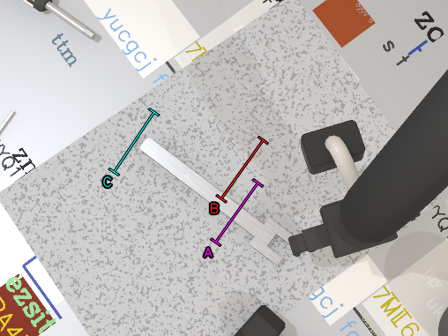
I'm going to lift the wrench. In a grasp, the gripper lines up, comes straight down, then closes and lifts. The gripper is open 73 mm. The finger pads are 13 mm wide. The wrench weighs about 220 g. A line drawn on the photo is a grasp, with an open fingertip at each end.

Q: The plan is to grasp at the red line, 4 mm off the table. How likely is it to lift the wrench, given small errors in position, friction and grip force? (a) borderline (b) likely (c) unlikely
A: c
